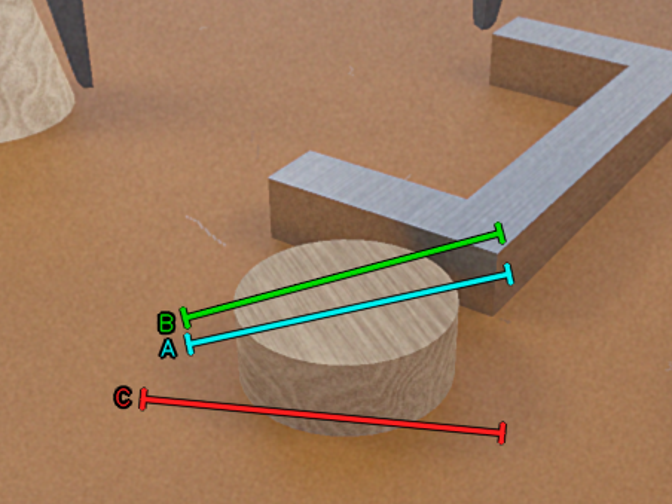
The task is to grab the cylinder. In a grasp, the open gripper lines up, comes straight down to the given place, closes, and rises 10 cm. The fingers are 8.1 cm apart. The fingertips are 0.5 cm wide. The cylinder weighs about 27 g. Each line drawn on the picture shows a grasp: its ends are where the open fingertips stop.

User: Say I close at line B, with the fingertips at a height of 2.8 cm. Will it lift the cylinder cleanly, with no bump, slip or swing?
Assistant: No.
